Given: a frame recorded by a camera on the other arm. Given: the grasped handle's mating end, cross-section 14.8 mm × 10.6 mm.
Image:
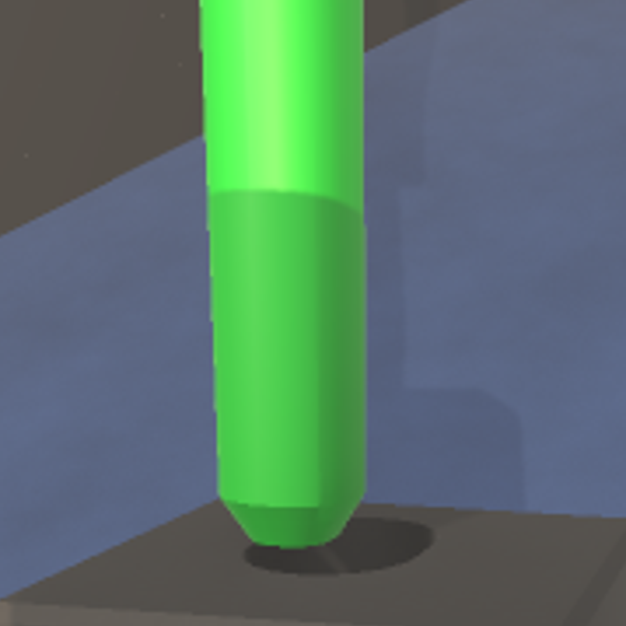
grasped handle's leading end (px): [295, 536]
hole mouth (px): [343, 544]
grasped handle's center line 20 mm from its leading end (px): [290, 306]
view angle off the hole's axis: 75°
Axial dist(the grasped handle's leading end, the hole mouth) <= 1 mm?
yes
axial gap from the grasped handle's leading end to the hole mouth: 1 mm
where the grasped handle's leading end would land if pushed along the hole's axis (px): [296, 544]
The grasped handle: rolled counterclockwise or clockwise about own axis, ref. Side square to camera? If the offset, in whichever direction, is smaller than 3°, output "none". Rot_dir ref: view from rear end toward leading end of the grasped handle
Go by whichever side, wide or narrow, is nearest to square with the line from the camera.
clockwise
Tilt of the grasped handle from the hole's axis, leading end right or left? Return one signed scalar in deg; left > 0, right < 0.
4
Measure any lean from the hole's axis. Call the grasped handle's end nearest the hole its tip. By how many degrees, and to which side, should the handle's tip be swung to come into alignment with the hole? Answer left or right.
4 degrees, right
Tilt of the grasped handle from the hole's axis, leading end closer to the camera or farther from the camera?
closer
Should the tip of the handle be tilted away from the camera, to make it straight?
Yes
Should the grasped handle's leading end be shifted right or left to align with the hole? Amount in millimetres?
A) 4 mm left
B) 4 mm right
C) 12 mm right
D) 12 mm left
B
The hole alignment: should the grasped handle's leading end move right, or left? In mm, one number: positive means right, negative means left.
4
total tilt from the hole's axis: 5°
